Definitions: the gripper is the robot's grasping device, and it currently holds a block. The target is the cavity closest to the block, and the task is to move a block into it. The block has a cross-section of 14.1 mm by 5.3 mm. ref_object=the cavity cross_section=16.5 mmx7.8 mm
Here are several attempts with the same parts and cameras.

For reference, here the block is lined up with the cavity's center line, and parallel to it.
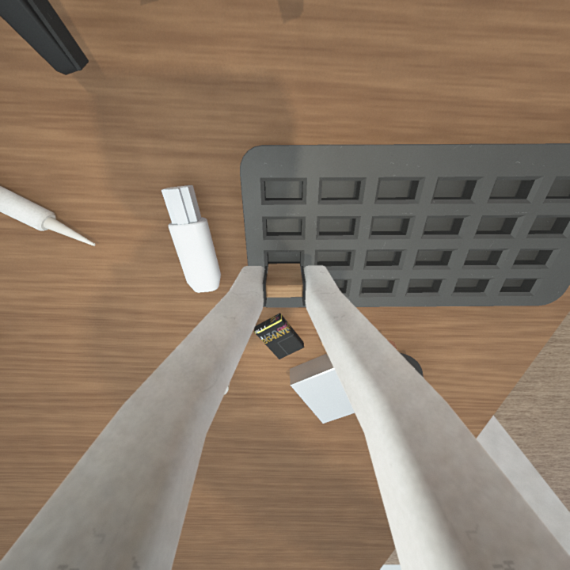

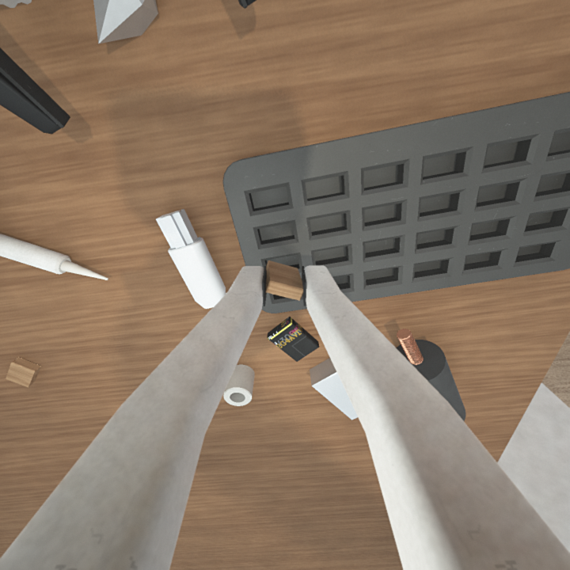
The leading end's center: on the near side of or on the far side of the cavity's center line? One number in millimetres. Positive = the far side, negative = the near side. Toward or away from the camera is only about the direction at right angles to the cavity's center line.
-2.7
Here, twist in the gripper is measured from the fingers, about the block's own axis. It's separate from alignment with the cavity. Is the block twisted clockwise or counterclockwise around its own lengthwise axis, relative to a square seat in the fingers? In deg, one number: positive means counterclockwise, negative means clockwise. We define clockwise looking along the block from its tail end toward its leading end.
-19
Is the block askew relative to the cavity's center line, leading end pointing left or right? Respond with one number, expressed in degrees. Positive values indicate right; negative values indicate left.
-5
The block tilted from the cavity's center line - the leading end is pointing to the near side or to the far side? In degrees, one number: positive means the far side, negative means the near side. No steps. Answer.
1
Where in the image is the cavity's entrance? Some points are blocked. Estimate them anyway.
(282, 265)
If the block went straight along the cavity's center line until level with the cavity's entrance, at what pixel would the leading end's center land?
(281, 260)
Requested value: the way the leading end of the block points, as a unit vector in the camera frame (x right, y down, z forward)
[-0.09, -0.47, 0.88]

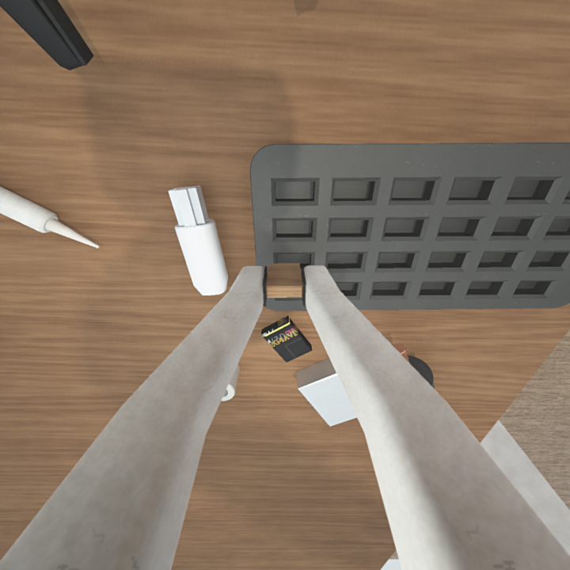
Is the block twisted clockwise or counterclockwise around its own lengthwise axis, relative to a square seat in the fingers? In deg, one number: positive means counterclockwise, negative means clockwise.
0
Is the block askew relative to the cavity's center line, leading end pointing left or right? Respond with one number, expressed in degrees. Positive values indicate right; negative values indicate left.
0
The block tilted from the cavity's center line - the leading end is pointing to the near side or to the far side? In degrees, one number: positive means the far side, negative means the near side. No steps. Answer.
-1
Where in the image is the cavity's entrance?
(294, 263)
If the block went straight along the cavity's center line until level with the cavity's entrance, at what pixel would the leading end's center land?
(283, 263)
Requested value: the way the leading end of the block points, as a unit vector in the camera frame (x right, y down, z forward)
[-0.01, -0.51, 0.86]
